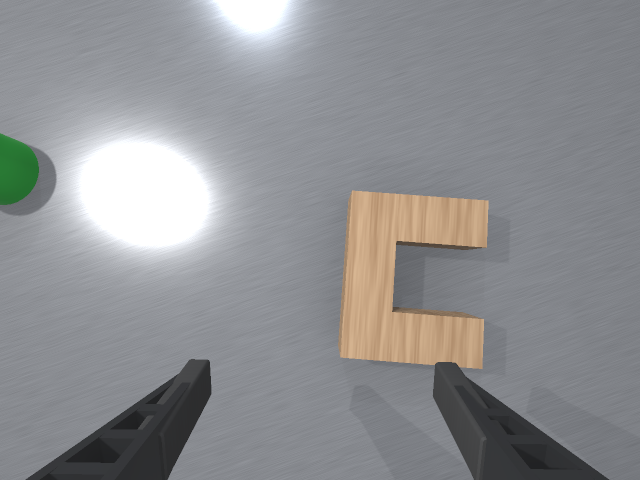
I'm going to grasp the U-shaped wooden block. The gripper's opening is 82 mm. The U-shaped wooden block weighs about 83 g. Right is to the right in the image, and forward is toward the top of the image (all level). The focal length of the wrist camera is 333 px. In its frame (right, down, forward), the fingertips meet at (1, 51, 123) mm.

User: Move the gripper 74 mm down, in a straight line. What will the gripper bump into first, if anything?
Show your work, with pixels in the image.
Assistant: Path of the gripper's tip: (322, 378) to (322, 336)
Height above the table: 85 mm to 11 mm
After 56 mm, a finger hits the U-shaped wooden block at (410, 356).
Answer: The U-shaped wooden block

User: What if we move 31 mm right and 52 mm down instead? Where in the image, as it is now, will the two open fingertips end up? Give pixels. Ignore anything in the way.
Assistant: (302, 344) and (459, 346)

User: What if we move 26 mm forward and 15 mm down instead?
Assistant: (224, 302) and (420, 304)
